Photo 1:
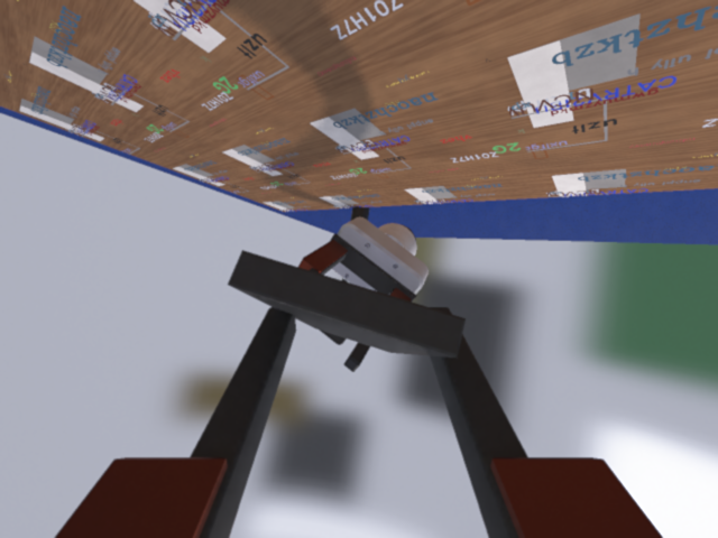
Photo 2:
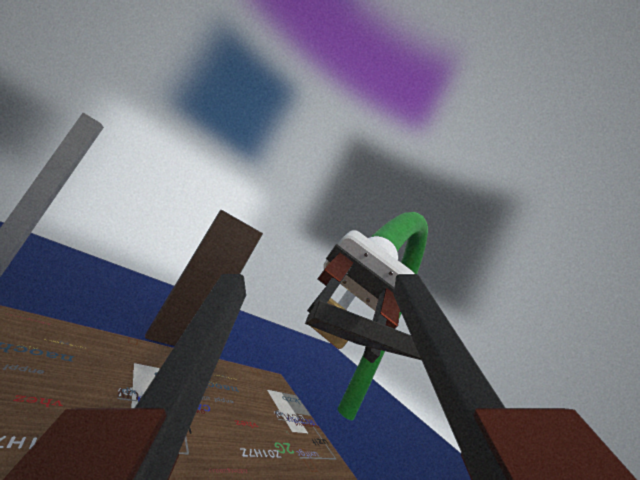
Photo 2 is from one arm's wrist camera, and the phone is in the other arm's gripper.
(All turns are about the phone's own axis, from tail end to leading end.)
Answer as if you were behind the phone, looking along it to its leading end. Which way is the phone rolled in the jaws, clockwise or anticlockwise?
clockwise
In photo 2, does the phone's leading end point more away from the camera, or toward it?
toward
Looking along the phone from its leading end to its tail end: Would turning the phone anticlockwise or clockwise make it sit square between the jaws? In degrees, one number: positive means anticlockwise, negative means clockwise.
-17
